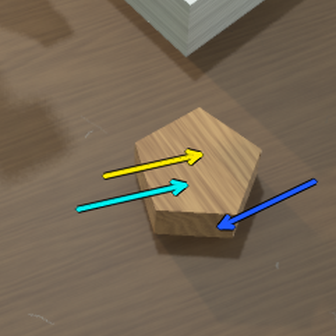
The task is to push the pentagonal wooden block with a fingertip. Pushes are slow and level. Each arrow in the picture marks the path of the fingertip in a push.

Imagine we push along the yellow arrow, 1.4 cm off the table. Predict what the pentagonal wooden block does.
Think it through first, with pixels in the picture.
The push goes from (105, 176) to (199, 154).
In the picture, it goes mostly right.
The center of mass is at (196, 176).
The push's line passes above the center of mass.
Pushing right, above the center of mass, turns it clockwise.
Answer: It slides, and turns clockwise by about 35° (seen from above).
